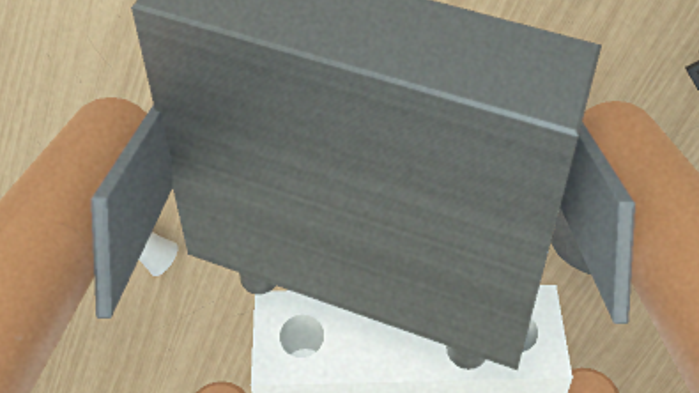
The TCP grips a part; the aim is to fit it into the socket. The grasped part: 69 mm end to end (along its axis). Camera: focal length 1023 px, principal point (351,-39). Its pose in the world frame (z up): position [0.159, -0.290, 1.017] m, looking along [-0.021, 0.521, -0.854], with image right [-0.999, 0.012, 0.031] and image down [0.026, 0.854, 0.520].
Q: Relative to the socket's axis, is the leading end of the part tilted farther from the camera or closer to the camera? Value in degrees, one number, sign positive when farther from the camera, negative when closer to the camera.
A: 0

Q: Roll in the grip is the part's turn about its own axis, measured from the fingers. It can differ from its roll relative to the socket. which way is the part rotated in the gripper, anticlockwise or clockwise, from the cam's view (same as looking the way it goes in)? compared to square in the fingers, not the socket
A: clockwise

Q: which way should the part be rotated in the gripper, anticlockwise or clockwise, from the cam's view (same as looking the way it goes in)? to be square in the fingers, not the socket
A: anticlockwise

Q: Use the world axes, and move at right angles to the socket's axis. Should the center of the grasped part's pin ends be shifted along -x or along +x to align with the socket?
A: -x

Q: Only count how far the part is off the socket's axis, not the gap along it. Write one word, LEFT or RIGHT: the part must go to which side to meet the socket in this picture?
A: RIGHT

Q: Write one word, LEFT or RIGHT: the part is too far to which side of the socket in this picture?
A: LEFT

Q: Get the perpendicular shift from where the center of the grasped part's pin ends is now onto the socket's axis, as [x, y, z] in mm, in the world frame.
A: [-7.8, 0.1, 0.4]

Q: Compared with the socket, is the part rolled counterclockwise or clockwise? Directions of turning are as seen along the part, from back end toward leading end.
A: Clockwise

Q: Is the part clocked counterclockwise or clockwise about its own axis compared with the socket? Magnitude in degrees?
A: 22° clockwise

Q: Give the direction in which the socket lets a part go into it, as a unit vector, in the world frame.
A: [0.00, 0.97, -0.23]

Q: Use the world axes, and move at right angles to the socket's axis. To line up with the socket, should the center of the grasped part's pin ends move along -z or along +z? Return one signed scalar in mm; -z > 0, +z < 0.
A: 0
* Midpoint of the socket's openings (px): (408,333)
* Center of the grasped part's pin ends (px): (360,313)
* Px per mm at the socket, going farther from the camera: 5.9
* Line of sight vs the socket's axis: 25°
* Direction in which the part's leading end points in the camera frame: [0.00, 0.71, 0.71]
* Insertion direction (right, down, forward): [0.00, 0.71, 0.71]
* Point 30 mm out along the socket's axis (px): (416,237)
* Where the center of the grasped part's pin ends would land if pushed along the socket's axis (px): (360,332)
